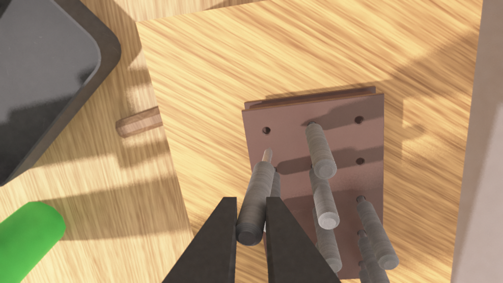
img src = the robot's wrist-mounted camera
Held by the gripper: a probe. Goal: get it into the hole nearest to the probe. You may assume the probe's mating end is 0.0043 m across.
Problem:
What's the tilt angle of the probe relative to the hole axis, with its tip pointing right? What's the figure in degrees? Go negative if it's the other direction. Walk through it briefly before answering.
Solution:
Tip at [269, 147]
50 mm back along its center line: [256, 199]
If it were straight, that would be at [267, 200]
The difference has a component of 10.4 px left
At about 2.58 px/mm, that's 10.4 / 2.58 = 4.0 mm
Its rear end leans asin(4.0 / 50) = 5° that way, so its tip points right
Final answer: 5

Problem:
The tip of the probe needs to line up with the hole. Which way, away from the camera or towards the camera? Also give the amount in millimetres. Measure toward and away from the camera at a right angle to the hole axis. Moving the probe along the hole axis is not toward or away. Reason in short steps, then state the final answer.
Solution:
Tip at [269, 147], hole at [266, 131]
Gap along the axis ≈ 21.5 mm
Pushed straight in, it lands at [270, 133]
Its miss has a component of 1.8 px away from the camera
Scale that way ≈ 1.57 px/mm
Offset = 1.8 / 1.57 = 1.1 mm
Final answer: 1.1 mm towards

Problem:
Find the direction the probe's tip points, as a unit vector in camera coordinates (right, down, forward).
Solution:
[0.15, -0.38, 0.91]
